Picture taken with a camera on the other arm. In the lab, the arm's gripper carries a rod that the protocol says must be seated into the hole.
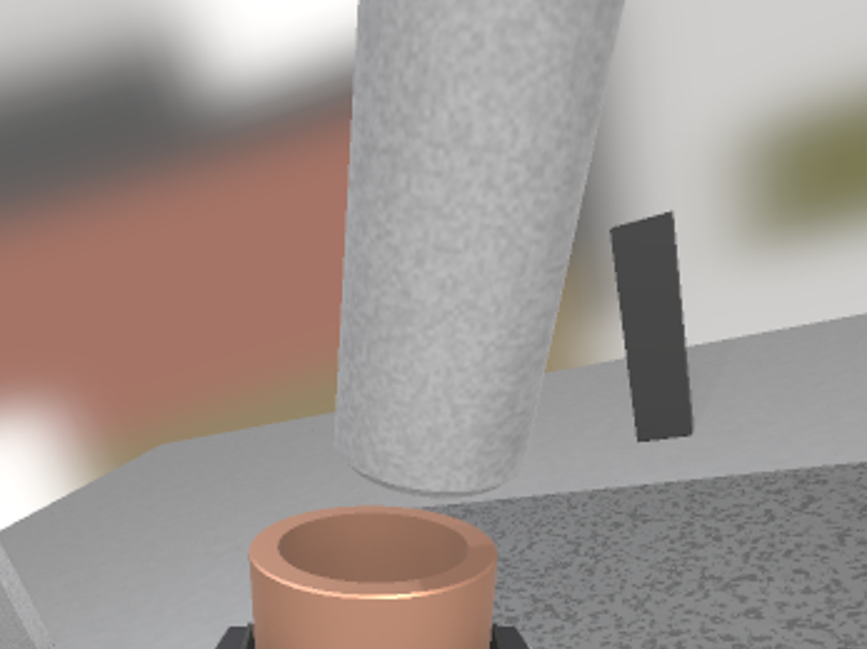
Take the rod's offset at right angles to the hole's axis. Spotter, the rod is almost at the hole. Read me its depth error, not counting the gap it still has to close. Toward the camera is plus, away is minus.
+3.7 mm
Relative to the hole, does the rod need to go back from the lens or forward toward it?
Back from the lens, 3.7 mm.
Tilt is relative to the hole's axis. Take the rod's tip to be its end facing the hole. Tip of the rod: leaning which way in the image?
Left
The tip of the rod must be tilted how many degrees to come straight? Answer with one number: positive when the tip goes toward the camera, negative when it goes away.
+10°
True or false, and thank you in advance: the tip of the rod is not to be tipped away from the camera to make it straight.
True
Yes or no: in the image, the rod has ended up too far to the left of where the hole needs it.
No
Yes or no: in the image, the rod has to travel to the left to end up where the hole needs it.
Yes
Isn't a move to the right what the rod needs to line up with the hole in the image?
No
